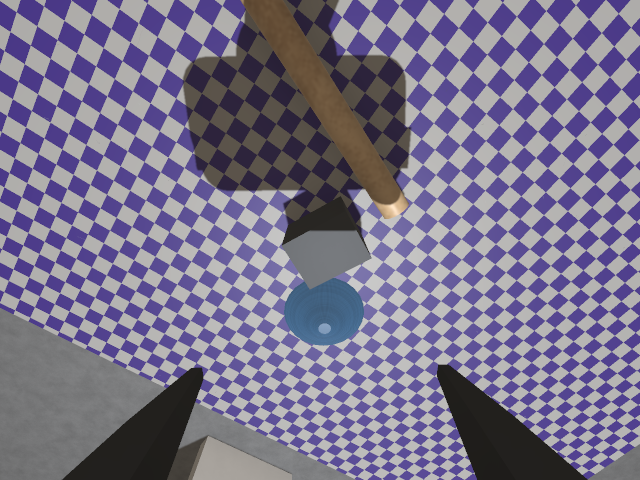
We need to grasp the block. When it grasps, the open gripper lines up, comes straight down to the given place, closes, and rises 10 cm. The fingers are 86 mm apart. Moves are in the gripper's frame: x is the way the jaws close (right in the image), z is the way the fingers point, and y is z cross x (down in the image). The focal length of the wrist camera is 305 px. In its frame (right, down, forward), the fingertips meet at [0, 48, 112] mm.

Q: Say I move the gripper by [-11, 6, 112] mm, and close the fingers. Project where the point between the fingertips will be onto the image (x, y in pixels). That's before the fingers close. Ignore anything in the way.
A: [303, 262]

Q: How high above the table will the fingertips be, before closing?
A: 12 mm

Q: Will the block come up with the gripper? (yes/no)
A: no

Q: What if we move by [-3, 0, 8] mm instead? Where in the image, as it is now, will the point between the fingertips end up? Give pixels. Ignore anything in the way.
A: [312, 356]

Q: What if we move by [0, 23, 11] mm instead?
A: [320, 395]

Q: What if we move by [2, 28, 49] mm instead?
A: [323, 345]

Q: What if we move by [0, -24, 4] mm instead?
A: [319, 308]
